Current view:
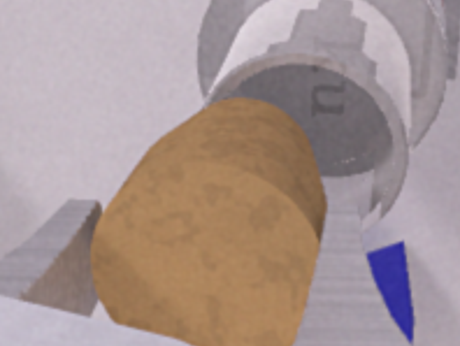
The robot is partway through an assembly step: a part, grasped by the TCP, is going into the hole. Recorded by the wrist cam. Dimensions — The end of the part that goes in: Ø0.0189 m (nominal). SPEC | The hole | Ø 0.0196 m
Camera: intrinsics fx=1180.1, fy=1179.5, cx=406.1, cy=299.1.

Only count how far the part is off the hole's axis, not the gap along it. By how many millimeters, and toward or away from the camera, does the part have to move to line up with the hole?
2.0 mm toward the camera.
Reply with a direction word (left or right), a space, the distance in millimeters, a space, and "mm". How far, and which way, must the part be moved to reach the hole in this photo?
right 5.2 mm
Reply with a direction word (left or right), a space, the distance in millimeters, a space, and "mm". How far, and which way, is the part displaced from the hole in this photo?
left 5.2 mm
